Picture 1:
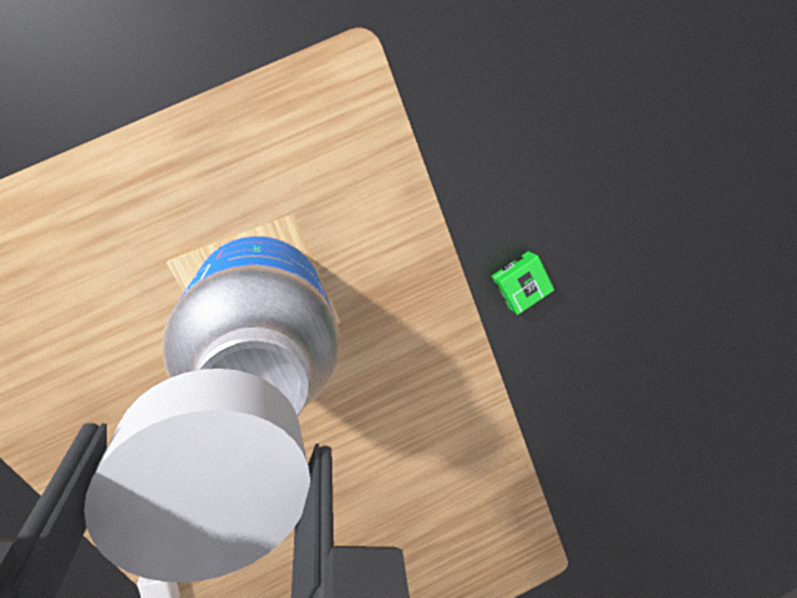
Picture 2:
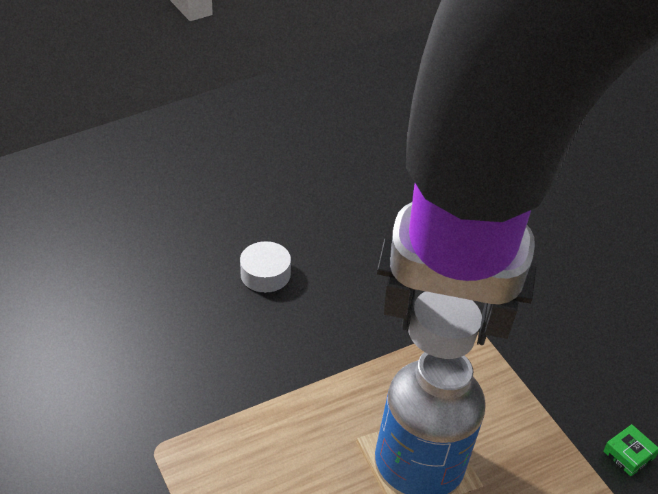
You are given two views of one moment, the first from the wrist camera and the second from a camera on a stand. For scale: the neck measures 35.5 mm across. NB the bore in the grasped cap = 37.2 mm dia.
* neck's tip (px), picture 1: (252,390)
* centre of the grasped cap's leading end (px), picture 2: (441,333)
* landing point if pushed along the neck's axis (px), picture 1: (225,387)
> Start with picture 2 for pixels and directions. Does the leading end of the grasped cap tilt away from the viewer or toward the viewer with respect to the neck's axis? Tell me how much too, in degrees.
1 degree toward
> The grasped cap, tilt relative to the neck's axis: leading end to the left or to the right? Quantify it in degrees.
2 degrees left
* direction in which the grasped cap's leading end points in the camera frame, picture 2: [-0.15, 0.73, 0.66]
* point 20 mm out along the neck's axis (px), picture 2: (451,346)
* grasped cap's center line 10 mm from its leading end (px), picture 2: (445,322)
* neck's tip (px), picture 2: (445,367)
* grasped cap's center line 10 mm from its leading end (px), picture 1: (210,473)
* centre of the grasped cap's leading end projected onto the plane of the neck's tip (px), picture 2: (433,364)
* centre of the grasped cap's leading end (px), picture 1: (213,446)
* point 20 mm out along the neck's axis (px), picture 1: (249,428)
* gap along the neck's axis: 29.1 mm
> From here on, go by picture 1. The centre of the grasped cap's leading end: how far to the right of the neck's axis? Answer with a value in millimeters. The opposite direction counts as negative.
-8.2
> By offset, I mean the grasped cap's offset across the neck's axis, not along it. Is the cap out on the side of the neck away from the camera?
No
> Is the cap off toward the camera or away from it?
toward
